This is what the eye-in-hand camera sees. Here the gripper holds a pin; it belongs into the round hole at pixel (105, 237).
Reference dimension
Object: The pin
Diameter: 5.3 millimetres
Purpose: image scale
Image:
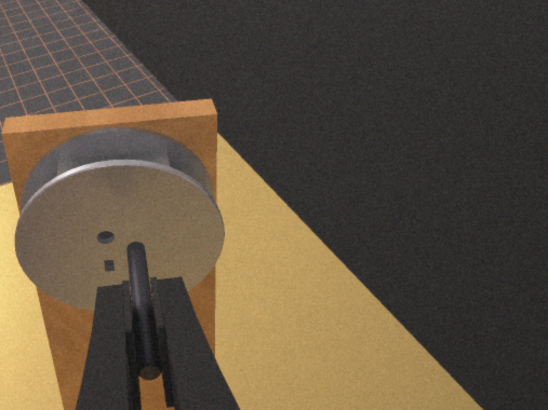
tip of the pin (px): [135, 247]
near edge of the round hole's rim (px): [105, 231]
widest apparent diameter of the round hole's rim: 18 px
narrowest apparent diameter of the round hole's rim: 13 px
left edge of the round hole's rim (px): [96, 238]
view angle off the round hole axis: 51°
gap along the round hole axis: 10.6 mm
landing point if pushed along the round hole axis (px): [132, 216]

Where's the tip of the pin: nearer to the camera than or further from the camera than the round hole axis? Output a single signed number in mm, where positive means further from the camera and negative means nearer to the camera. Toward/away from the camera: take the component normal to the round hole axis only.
-8.2

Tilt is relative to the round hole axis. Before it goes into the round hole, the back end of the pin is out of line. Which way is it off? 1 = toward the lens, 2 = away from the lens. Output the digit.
1

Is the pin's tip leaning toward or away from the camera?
It's leaning away from the camera.

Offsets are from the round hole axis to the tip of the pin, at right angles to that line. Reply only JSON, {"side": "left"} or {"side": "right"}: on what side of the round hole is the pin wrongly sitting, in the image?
{"side": "right"}

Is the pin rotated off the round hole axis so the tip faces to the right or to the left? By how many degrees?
left, 1°
